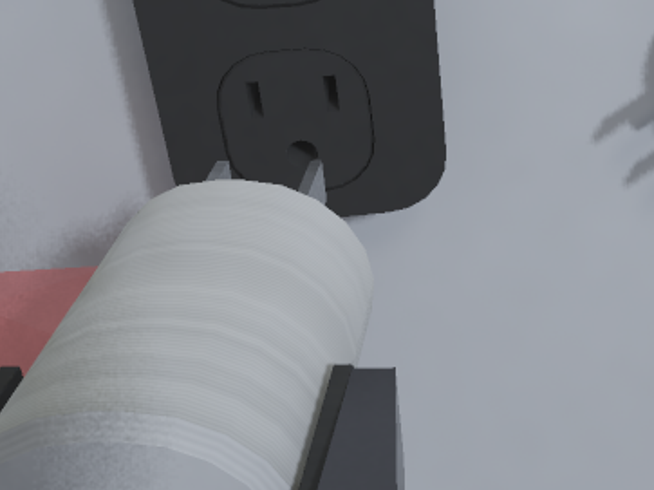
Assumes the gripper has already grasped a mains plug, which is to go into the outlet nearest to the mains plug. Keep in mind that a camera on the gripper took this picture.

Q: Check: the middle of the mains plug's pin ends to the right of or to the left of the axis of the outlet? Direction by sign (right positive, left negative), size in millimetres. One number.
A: -1.4
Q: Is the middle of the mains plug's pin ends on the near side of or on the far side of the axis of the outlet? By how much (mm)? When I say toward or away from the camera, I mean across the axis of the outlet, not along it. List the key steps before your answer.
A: Leading end at (277, 210), outlet at (297, 124)
Gap along the axis ≈ 35.3 mm
Pushed straight in, it lands at (291, 102)
Its miss has a component of 21.0 px to the near side
Scale that way ≈ 5.24 px/mm
Offset = 21.0 / 5.24 = 4.0 mm
Answer: near side, 4.0 mm
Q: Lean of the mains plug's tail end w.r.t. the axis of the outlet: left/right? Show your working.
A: Leading end at (277, 210)
50 mm back along its center line: (159, 478)
If it were straight, that would be at (244, 474)
The difference has a component of 84.8 px left
At about 10.64 px/mm, that's 84.8 / 10.64 = 8.0 mm
Its tail end leans asin(8.0 / 50) = 9° that way, so its leading end points right
Answer: left
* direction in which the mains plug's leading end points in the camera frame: [-0.02, -0.48, 0.88]
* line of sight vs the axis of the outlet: 27°
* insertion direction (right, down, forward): [-0.18, -0.47, 0.86]
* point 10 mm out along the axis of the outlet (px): (294, 151)
